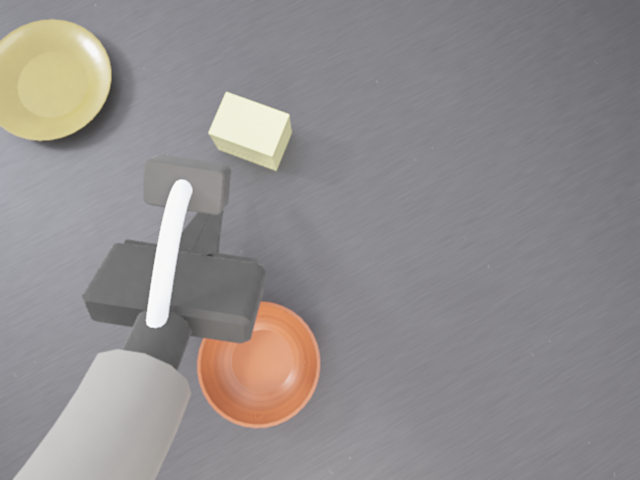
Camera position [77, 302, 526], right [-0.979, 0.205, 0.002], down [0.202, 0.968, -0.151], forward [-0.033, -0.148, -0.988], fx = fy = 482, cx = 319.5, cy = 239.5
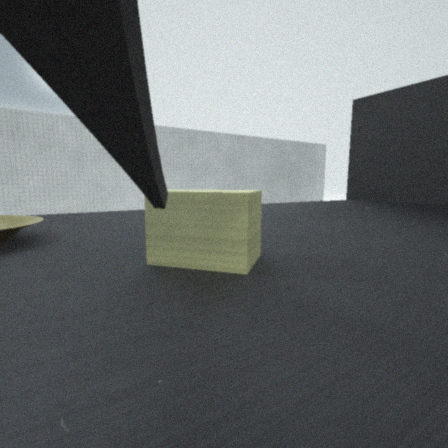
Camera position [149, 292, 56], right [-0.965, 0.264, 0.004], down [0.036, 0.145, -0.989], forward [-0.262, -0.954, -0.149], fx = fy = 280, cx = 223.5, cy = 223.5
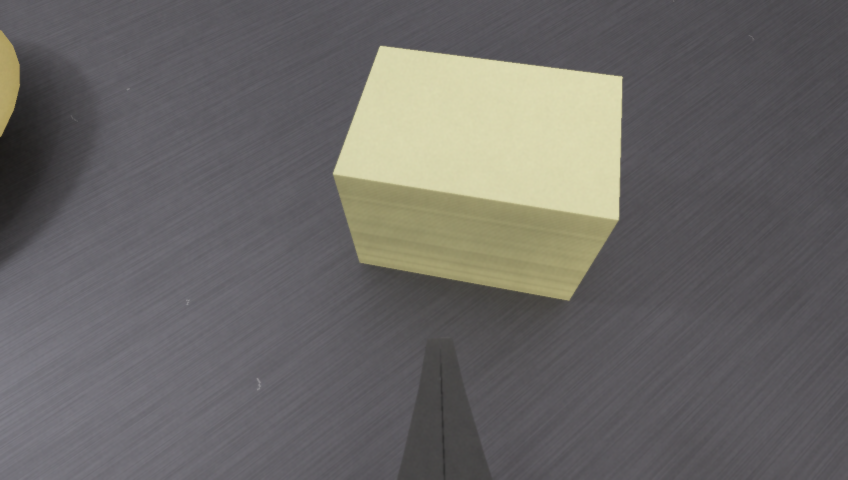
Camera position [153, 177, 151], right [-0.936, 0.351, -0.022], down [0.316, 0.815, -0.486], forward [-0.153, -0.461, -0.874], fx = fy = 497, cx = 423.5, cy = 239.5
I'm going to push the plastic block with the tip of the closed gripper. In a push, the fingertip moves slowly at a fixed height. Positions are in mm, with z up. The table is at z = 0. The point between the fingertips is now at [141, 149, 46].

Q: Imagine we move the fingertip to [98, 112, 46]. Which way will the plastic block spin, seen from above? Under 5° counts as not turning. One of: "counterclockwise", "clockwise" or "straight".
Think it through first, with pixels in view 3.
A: The push goes from [439, 351] to [542, 164].
In view 3, it goes mostly up.
The center of mass is at [478, 178]. Projected to the push's height, it's at [484, 133].
The push's line passes right of the center of mass.
Pushing up, right of the center of mass, turns it counterclockwise.
Answer: counterclockwise

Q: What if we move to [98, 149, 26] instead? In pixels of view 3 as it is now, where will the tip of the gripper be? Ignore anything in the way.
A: [592, 315]

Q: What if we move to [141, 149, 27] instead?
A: [439, 372]

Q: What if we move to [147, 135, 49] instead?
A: [394, 296]

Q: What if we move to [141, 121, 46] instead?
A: [399, 245]
